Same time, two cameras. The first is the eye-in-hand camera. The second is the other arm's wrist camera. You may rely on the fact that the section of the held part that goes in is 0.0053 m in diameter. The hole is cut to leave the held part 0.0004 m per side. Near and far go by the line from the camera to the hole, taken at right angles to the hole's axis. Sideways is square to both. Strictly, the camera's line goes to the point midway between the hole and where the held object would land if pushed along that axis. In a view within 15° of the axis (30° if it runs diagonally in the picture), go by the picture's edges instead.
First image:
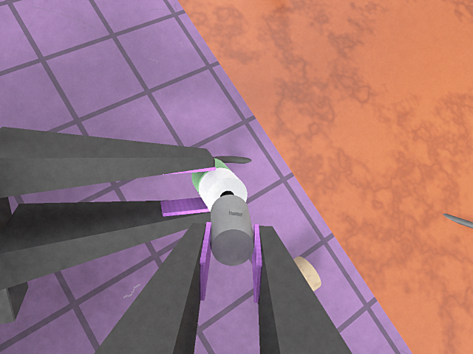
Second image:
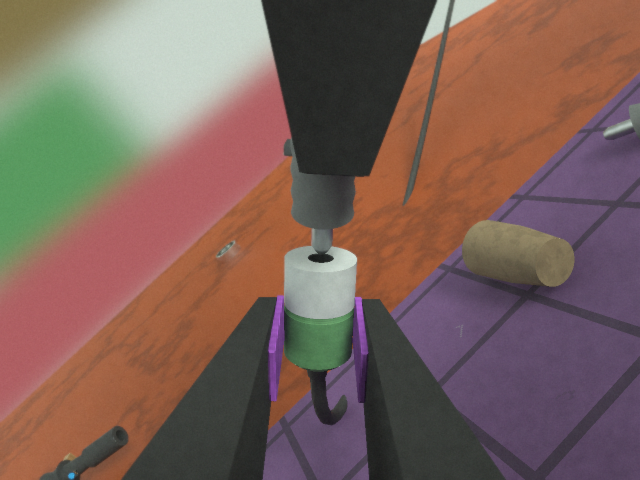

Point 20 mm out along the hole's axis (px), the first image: x=244, y=219
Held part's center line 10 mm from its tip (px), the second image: x=322, y=215
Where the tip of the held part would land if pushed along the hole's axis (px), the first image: x=227, y=198

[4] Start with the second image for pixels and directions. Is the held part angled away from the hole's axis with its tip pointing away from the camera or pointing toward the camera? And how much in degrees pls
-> 16 degrees away

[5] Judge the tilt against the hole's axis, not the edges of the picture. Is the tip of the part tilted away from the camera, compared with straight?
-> Yes
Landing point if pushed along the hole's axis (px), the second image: x=321, y=258
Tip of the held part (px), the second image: x=321, y=249
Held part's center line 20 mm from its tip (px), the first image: x=230, y=223
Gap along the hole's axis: 2 mm

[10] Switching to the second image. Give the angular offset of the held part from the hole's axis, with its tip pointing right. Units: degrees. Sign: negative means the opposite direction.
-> 0

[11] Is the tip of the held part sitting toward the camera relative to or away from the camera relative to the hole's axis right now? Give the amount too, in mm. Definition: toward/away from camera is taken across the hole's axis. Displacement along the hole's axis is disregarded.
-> 0 mm
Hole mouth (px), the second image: x=320, y=257
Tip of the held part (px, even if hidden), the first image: x=228, y=200
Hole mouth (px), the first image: x=227, y=197
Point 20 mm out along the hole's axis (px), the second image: x=323, y=178
